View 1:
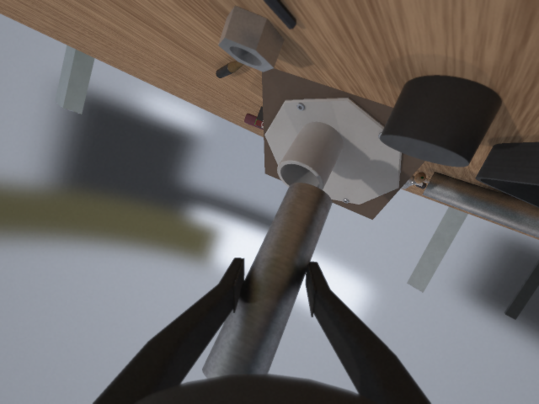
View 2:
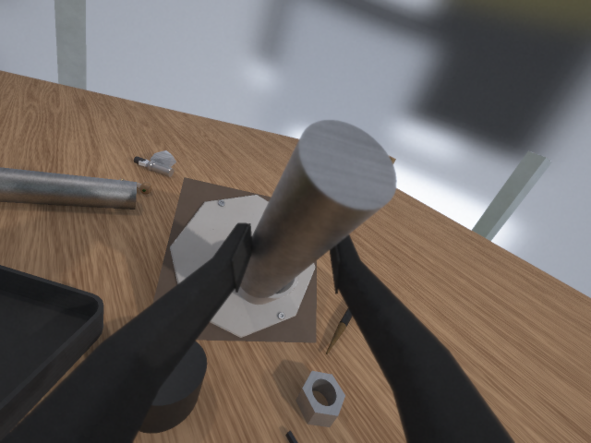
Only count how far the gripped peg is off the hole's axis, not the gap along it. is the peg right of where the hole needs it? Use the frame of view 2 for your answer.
no
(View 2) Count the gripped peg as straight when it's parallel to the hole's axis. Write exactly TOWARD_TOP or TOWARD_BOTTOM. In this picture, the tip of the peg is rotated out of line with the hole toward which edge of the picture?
TOWARD_BOTTOM
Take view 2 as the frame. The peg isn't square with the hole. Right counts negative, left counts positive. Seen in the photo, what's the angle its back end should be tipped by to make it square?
-2.8°
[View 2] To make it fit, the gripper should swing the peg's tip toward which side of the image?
Left
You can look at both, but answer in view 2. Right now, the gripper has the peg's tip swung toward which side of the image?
Right
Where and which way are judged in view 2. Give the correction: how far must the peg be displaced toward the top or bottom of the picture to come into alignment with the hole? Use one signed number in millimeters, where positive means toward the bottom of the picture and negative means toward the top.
-5 mm
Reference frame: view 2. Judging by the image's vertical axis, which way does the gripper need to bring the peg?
Up
